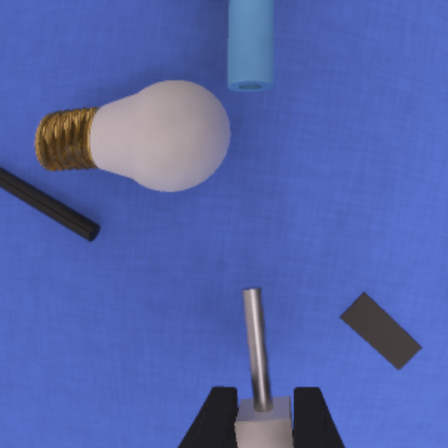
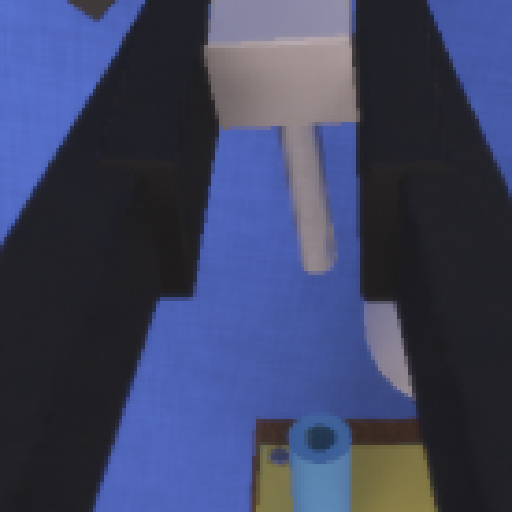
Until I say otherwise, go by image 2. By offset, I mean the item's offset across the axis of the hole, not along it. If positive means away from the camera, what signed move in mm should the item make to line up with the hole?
+3.8 mm
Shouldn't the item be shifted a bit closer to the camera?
No
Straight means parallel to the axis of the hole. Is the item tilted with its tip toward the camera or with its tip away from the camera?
It's tilted 6° with its tip away from the camera.
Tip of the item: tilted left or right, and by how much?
Right by 5°
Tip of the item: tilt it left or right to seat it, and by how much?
Left by 5°
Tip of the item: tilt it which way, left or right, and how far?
5° to the left
